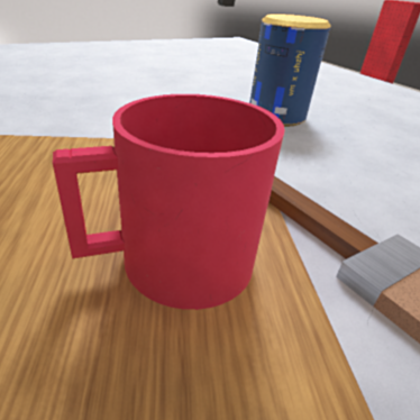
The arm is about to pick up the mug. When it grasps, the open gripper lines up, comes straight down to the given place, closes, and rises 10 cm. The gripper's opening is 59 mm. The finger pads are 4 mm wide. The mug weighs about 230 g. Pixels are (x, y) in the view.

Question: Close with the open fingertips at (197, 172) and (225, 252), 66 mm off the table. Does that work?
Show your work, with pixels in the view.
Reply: Way in: clear.
The fingers overlap it by 24 mm from their tips.
Width at the pads: 3 mm
Once gripped, the pads press on it head-on.
Weight: about 230 g
Center of mass: (182, 209), 38 mm horizontally from the middle of where it's gripped
The pads can hold that.
Answer: Yes
